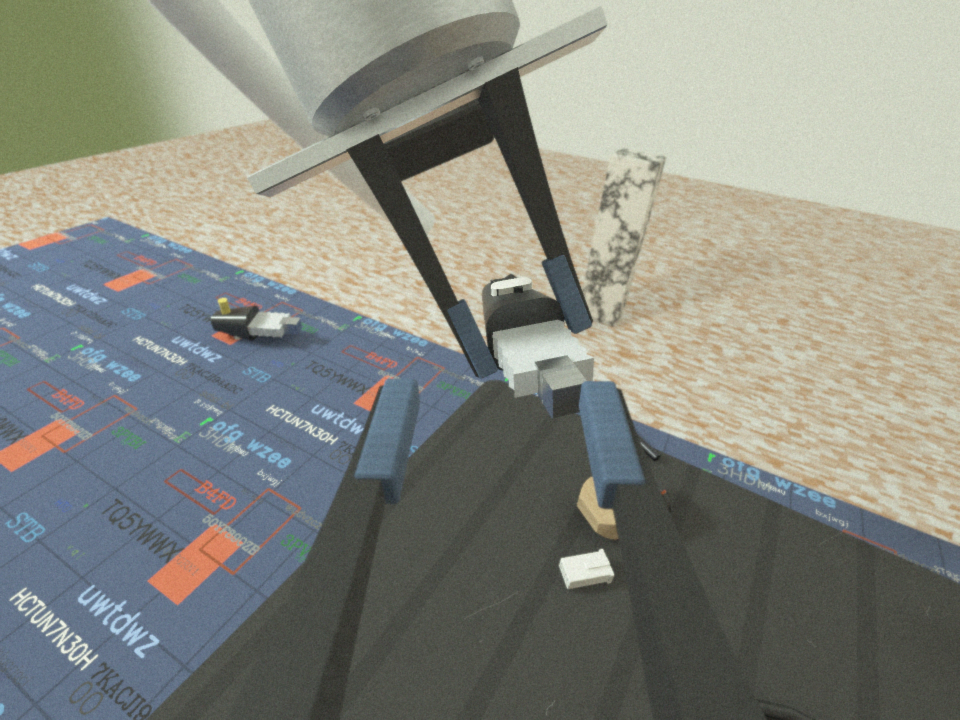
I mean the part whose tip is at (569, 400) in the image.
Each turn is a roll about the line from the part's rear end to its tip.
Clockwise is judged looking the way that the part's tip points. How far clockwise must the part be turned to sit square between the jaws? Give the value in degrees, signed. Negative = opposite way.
16.7

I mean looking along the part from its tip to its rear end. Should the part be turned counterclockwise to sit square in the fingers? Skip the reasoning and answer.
Yes

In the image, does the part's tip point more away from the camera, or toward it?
Toward
